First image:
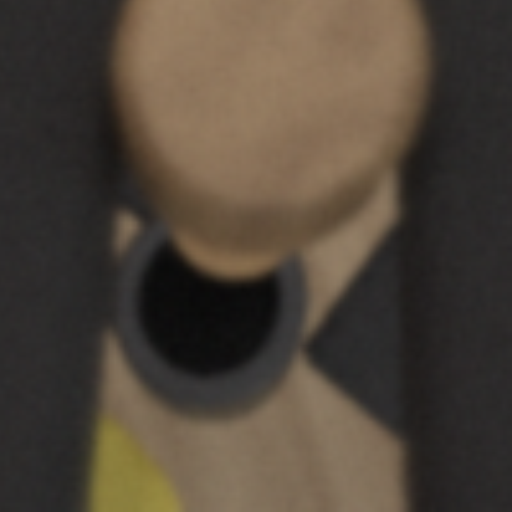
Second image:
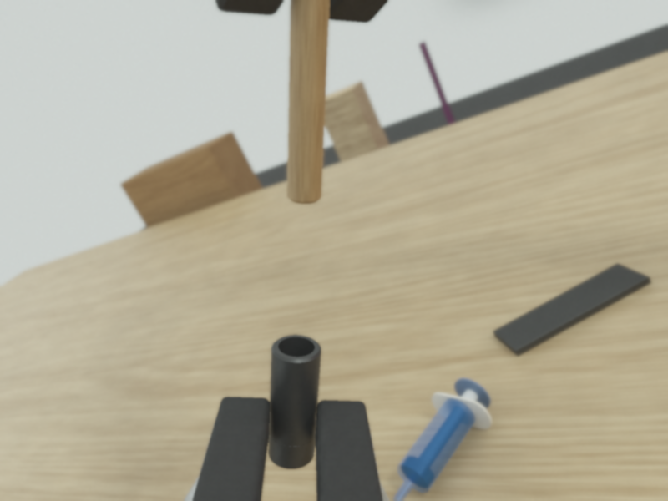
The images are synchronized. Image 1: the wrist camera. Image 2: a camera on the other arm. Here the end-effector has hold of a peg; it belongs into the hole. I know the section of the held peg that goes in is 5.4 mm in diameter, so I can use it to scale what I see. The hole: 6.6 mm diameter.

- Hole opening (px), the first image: (209, 299)
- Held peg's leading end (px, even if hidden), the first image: (238, 201)
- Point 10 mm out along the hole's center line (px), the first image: (206, 284)
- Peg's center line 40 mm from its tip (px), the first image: (269, 72)
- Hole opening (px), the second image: (296, 346)
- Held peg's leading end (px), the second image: (304, 199)
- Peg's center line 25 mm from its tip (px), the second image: (309, 26)
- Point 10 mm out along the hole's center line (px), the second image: (299, 296)
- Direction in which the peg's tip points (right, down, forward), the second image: [-0.05, 0.92, 0.39]
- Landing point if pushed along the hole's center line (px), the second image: (296, 353)
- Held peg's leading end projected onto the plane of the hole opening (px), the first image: (239, 255)

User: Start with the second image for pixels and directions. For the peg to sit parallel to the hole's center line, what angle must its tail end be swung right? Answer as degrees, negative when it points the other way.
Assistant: 1

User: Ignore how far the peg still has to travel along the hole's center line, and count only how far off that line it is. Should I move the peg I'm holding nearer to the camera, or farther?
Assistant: I should move it farther.

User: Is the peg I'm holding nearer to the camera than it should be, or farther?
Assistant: It's nearer than it should be.

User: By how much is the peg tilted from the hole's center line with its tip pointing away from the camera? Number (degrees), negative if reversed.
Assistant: 1
